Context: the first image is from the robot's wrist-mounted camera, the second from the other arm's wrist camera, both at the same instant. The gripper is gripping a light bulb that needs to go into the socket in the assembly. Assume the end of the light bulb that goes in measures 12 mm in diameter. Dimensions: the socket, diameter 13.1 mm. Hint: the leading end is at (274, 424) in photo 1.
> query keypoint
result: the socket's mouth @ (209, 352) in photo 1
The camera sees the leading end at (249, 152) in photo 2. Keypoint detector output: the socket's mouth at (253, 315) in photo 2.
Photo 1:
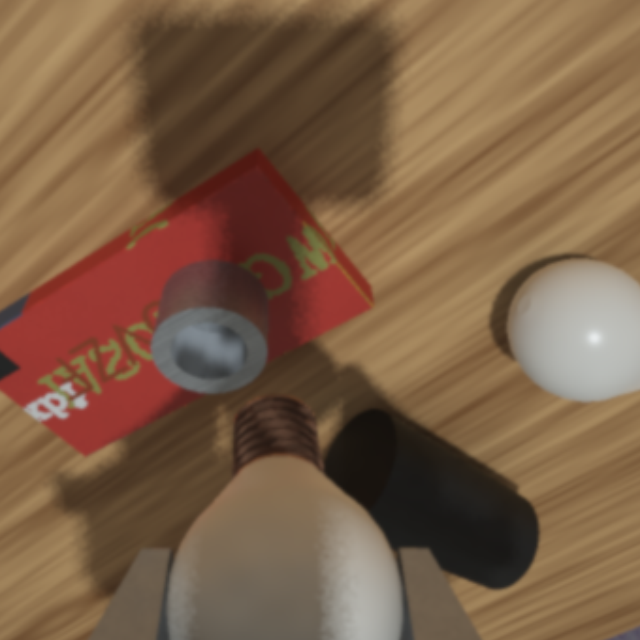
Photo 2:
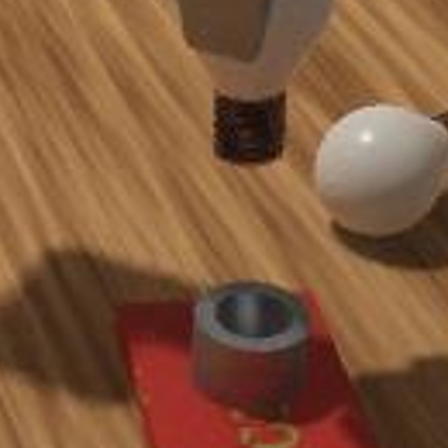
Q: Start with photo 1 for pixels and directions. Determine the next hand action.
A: Swing the light bulb's tail end 3 degrees left and 6 degrees away from the camera, pivoting on its leading end. Shift the light bulb 11 mm left and 9 mm away from the camera. Then slide it straight in.
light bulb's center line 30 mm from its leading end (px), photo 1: (286, 625)
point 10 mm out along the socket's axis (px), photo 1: (203, 395)
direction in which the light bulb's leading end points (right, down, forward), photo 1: [-0.05, -0.47, 0.88]
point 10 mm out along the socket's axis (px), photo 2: (260, 266)
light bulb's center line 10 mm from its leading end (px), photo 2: (250, 95)
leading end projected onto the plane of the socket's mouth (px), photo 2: (235, 267)
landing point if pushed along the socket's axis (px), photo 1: (276, 316)

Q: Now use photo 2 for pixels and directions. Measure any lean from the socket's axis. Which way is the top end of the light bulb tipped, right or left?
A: It's tipped left.

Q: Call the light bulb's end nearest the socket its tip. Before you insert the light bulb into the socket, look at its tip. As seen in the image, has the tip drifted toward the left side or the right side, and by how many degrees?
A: The right side, 5 degrees
